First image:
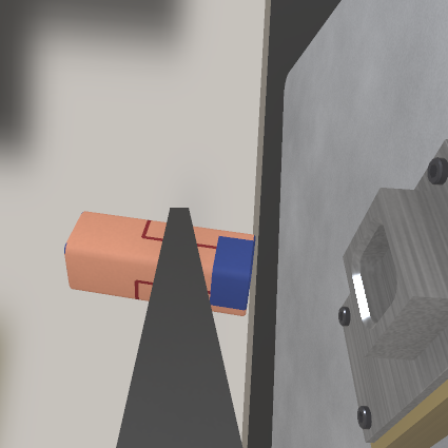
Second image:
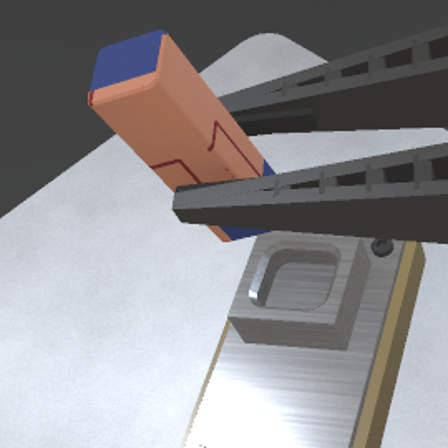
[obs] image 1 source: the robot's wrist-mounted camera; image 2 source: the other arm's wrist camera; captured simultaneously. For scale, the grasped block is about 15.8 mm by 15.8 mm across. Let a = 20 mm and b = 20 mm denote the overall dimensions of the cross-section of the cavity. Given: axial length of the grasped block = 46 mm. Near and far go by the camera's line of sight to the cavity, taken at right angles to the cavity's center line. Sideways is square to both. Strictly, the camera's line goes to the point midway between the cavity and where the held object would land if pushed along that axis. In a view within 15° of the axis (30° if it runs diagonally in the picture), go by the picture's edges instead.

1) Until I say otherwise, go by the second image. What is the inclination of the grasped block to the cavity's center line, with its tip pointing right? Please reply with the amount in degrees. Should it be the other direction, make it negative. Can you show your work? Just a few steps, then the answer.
Tip at (252, 211)
30 mm back along its center line: (176, 123)
If it were straight, that would be at (201, 112)
The difference has a component of 27.5 px left
At about 4.88 px/mm, that's 27.5 / 4.88 = 5.6 mm
Its tail end leans asin(5.6 / 30) = 11° that way, so its tip points right
Answer: 11
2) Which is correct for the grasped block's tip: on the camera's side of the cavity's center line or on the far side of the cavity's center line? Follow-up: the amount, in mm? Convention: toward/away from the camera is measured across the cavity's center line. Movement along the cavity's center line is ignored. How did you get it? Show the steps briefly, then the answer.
The second image: tip at (252, 211), cavity at (295, 274)
The first image: tip at (250, 275), cavity at (372, 273)
Let g be the gap along the axis, d the offset away from the second image's camera, and s the offset to the right in the second image
s ≈ -2.4 mm
In the second image it looks 17.5 mm out along the axis: 0.67 g + 0.74 d + 0.01 s = 17.5
In the first image it looks 28.7 mm out along the axis: 0.92 g - 0.13 d - 0.36 s = 28.7
Solving: g = 29.8 mm, d = -3.3 mm
Answer: Camera's side, 3.3 mm
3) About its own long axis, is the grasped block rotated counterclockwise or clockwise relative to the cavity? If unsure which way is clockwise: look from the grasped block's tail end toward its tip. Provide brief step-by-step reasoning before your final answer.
Across its tip, its midline runs from (225, 218) to (280, 204)
Matched to the cavity, that would run from (226, 213) to (279, 209)
So it's rolled about 11° counterclockwise
Answer: Counterclockwise
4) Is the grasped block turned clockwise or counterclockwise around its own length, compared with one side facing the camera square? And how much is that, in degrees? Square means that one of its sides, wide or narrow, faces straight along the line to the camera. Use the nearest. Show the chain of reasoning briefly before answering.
Across its tip, its midline runs from (225, 218) to (280, 204)
Square to the camera, that would run from (228, 231) to (276, 192)
So it's rolled about 35° clockwise
Answer: Clockwise, 35°
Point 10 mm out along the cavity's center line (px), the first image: (332, 271)
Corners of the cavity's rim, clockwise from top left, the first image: (377, 217), (397, 287), (366, 328), (351, 261)
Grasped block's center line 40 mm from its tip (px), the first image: (97, 252)
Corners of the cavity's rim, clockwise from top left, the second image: (271, 244), (338, 248), (320, 306), (250, 302)
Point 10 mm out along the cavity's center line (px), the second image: (283, 251)
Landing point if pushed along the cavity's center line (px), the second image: (291, 286)
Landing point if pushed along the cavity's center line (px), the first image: (366, 282)
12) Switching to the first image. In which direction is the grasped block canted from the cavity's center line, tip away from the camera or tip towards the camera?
Towards
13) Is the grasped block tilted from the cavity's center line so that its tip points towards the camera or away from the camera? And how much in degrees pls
Towards, 10°
